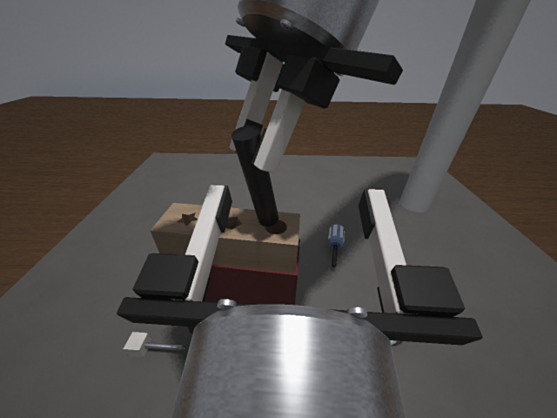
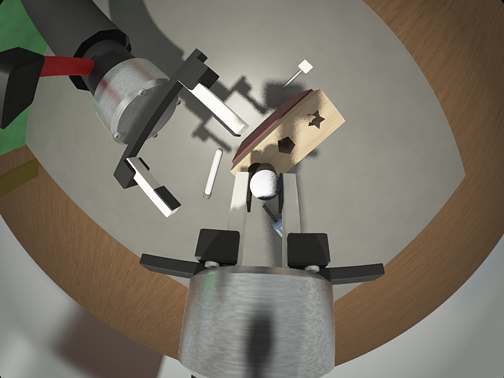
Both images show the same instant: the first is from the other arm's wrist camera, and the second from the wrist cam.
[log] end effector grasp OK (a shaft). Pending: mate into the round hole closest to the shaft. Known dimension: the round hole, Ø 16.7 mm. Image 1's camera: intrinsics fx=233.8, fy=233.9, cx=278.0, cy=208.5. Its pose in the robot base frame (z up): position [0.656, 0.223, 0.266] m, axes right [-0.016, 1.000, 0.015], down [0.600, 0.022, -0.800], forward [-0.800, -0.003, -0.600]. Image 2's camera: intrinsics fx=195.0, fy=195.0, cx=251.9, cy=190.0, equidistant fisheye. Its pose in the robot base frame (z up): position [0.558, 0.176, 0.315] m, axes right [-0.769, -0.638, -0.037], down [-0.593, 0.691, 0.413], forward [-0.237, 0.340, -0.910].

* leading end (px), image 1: (268, 218)
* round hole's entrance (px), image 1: (276, 226)
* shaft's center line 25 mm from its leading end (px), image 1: (262, 194)
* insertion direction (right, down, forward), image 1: [-0.02, 0.80, 0.60]
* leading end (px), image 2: (265, 171)
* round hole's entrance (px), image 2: (257, 171)
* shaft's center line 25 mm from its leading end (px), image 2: (265, 175)
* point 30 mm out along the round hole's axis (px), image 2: (256, 184)
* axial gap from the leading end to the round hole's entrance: 3.6 mm
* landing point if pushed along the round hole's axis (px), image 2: (265, 170)
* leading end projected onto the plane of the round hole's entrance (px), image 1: (268, 222)

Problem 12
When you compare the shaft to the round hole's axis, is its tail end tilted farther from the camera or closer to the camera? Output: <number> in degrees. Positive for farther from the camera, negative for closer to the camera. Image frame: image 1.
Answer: -10

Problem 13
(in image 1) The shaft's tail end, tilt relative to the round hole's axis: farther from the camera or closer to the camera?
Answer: closer

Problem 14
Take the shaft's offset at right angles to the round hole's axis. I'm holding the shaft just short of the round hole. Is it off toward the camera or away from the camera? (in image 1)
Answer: It's off away from the camera.

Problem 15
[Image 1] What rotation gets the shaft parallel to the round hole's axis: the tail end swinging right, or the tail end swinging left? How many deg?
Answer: 9° right

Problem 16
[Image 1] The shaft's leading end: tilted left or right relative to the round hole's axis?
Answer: right

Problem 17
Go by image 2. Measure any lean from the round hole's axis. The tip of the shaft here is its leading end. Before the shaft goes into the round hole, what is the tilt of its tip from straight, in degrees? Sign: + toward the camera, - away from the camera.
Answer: -13°

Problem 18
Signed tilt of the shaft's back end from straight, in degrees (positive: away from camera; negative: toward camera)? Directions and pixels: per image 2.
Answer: -13°

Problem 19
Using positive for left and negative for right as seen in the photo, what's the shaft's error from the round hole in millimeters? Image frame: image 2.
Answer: -7.7 mm
